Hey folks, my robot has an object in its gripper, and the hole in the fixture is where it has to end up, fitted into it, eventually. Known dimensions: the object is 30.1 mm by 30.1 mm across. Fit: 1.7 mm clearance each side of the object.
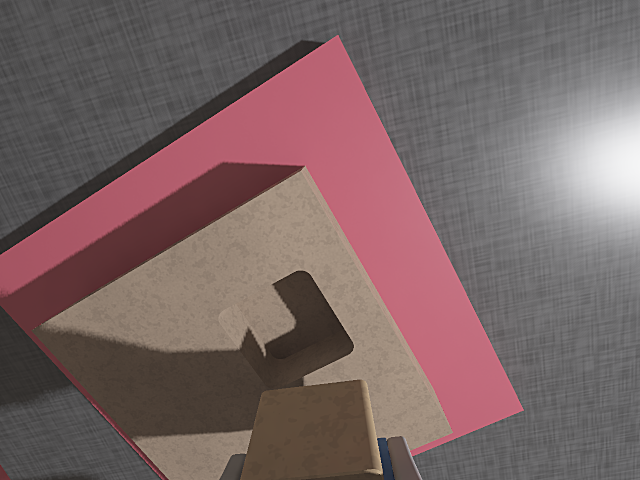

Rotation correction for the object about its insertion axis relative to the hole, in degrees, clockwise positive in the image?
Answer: -21

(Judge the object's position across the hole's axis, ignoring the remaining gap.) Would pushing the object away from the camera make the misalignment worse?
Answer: Yes

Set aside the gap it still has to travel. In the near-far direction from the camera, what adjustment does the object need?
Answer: Move it nearer the camera.

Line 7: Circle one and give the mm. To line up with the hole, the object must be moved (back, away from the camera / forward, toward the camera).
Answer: Forward, toward the camera, 20.3 mm

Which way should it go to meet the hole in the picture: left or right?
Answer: Left
